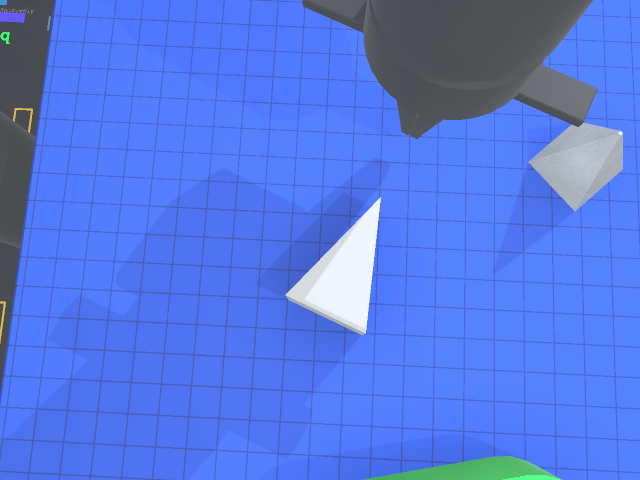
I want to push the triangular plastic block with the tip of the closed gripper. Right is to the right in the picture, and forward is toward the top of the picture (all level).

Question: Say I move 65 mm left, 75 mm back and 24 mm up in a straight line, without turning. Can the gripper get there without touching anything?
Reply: Yes.
